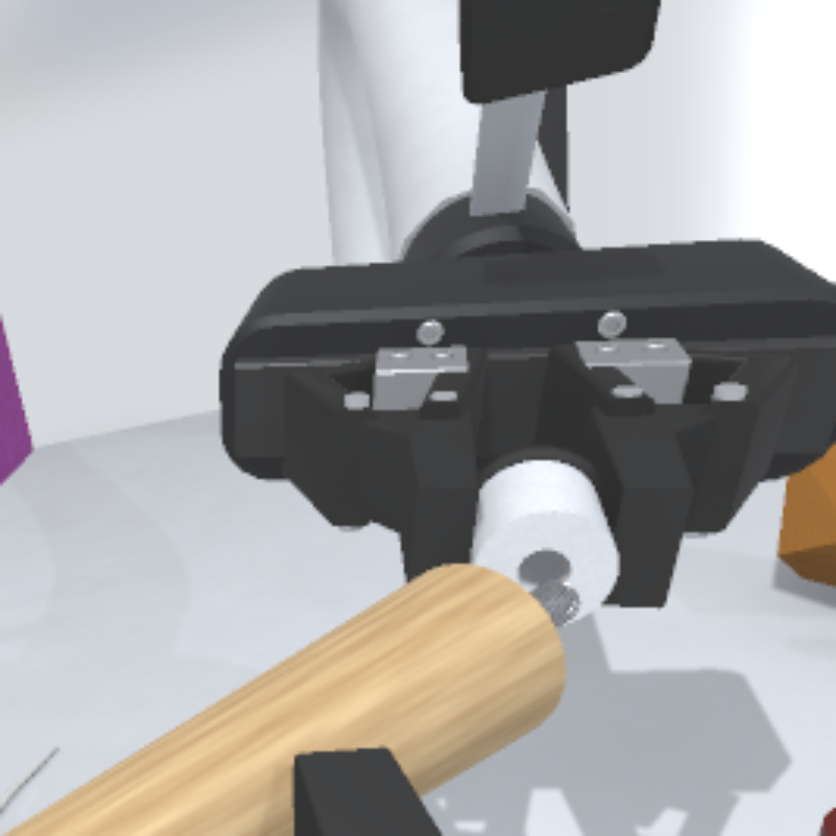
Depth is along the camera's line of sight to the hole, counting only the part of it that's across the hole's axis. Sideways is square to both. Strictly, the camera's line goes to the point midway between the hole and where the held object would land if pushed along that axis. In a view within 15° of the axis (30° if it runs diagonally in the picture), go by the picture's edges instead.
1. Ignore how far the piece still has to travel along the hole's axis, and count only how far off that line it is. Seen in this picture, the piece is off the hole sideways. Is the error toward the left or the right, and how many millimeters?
Toward the right, 1.1 mm
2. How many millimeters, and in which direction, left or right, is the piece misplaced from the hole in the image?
1.1 mm, right
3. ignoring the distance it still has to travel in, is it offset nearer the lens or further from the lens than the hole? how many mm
nearer the lens, 3.1 mm
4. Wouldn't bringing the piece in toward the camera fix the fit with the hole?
No
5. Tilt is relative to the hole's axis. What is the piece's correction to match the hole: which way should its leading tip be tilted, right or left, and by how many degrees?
Left, 32 degrees
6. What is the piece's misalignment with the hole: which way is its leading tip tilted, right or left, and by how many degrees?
Right, 32 degrees
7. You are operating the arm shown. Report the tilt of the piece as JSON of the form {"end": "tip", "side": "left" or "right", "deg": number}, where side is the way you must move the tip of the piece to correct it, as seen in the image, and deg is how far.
{"end": "tip", "side": "left", "deg": 32}
